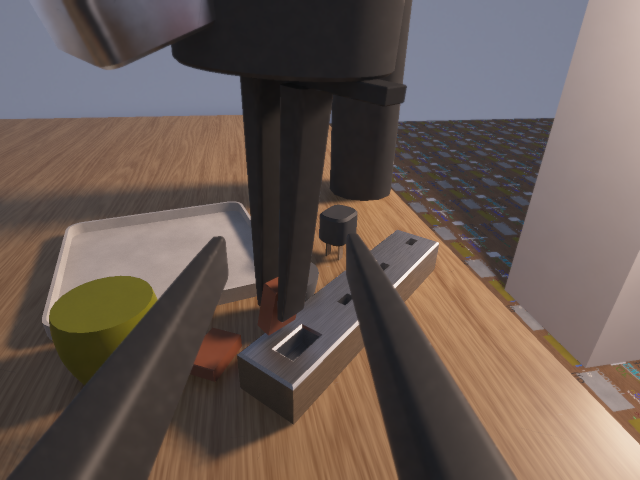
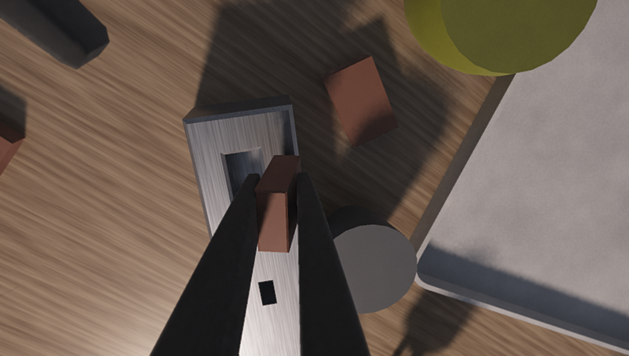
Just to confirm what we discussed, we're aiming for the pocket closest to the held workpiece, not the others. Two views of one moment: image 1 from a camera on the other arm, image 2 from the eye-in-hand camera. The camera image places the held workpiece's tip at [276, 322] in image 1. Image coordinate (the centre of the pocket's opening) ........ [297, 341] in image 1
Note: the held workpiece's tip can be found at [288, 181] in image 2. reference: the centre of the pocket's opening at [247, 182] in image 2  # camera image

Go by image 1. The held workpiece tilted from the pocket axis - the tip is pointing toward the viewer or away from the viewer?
Away

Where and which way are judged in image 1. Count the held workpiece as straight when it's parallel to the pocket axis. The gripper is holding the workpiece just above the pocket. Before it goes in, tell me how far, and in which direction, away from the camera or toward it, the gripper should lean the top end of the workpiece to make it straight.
7 degrees, away from the camera

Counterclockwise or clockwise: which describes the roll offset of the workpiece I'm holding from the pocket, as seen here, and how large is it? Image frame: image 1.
Clockwise, 7°.

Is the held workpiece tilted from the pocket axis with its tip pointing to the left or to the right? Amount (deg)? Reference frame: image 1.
10° left

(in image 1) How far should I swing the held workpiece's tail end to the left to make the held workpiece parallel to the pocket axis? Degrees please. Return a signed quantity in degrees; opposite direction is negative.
10

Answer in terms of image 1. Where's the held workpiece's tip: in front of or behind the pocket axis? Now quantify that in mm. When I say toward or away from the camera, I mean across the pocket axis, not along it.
10.1 mm behind
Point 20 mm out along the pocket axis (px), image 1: [297, 313]
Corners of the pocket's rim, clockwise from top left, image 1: [275, 348], [302, 325], [319, 334], [293, 359]
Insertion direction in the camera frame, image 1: [-0.02, 0.88, 0.47]
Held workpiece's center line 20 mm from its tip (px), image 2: [278, 205]
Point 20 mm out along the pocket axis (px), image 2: [244, 203]
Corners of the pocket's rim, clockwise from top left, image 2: [224, 155], [258, 150], [268, 208], [236, 213]
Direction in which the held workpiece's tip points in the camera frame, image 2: [0.10, -0.37, 0.92]
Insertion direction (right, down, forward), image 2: [-0.11, -0.33, 0.94]
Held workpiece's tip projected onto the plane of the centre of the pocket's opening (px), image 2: [287, 176]
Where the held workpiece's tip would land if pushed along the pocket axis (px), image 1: [276, 330]

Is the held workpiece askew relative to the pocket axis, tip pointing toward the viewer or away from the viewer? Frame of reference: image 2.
Toward

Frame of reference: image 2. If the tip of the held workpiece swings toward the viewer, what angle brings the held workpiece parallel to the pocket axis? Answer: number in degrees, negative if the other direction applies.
-3
